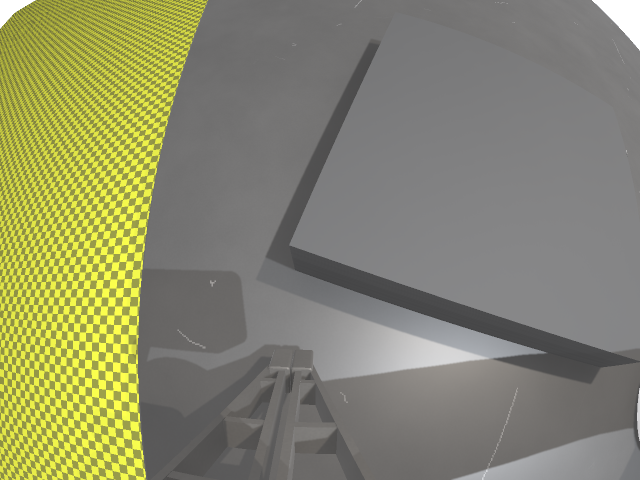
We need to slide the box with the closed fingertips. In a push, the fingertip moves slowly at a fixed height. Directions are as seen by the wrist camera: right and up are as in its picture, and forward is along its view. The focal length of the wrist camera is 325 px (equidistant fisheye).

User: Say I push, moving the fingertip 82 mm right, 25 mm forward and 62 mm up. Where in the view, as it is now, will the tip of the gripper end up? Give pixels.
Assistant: (467, 212)

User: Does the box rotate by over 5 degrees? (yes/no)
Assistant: no
